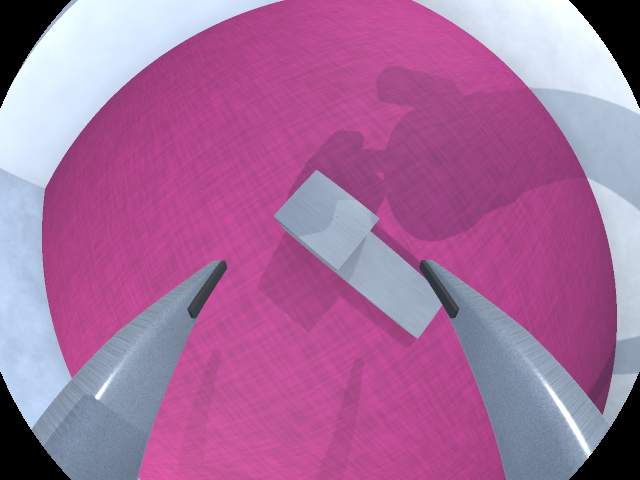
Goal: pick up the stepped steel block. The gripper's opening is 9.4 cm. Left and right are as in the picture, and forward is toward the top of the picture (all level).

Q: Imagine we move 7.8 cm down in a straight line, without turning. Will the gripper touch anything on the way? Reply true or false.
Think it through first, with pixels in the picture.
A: Path of the gripper's tip: (323, 265) to (323, 270)
Height above the table: 6.0 cm to -1.8 cm
After 4.9 cm, a finger hits the stepped steel block at (392, 270).
Answer: true
